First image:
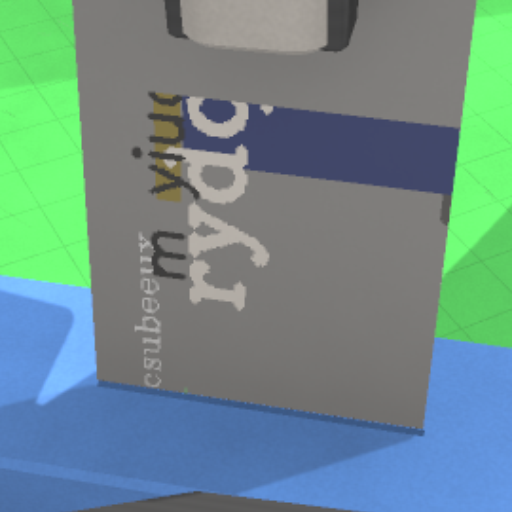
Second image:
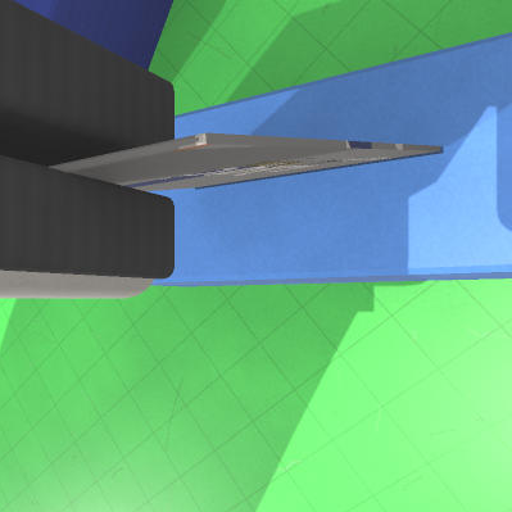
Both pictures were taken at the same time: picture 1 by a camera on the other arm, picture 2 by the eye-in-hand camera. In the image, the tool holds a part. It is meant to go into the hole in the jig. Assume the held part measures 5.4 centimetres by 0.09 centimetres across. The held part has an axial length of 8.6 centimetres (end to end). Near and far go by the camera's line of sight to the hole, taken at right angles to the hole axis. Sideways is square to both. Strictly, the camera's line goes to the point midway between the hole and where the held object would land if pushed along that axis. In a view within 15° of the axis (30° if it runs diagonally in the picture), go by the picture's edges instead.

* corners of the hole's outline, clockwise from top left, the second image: [198, 183], [437, 146], [437, 153], [198, 189]
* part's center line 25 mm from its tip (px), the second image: [247, 172]
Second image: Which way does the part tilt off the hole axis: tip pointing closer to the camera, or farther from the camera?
farther
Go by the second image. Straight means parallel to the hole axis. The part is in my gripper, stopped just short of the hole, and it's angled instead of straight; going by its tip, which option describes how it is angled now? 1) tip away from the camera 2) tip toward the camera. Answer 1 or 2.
1
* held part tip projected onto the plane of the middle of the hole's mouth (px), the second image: [302, 170]
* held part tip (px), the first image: [257, 403]
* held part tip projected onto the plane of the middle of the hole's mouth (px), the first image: [257, 407]
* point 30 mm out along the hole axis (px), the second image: [235, 143]
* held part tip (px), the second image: [300, 169]
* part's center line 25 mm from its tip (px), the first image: [261, 271]
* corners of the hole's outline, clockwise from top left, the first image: [104, 381], [418, 429], [417, 435], [101, 387]
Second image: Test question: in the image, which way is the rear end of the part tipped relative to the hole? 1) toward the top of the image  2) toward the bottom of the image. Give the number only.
2
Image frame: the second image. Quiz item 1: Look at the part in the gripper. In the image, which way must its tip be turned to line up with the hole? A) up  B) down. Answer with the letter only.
B
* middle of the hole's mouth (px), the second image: [302, 170]
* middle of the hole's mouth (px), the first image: [257, 407]
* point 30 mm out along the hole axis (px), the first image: [254, 269]
